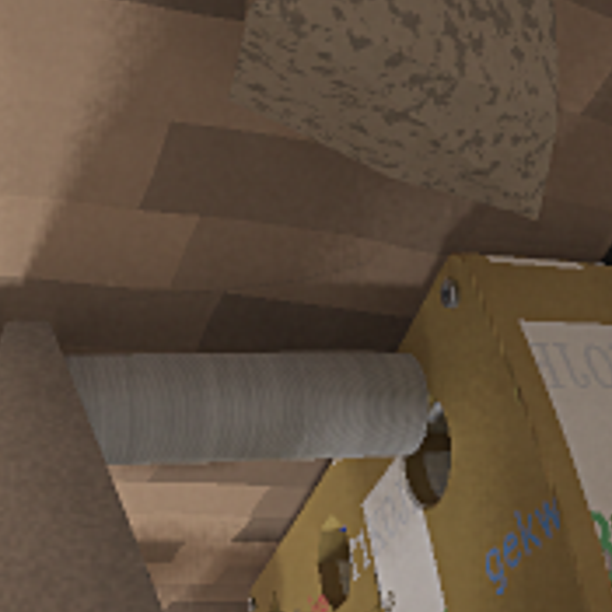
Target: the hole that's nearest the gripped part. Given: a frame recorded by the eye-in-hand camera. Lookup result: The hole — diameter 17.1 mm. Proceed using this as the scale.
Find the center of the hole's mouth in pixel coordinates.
(422, 450)

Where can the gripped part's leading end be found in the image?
(404, 404)

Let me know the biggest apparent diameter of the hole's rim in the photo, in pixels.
111 px

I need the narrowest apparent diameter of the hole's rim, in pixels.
50 px

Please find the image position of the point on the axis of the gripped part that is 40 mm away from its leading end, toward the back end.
(160, 408)

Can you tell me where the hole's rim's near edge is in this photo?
(449, 451)

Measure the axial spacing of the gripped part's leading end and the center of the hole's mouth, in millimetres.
1 mm

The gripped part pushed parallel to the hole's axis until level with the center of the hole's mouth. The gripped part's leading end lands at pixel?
(412, 404)

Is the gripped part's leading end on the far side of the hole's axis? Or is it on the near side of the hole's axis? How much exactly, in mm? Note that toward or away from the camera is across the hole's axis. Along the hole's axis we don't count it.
far side, 3 mm

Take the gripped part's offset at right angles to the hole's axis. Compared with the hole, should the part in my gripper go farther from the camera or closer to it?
It should go closer to the camera.
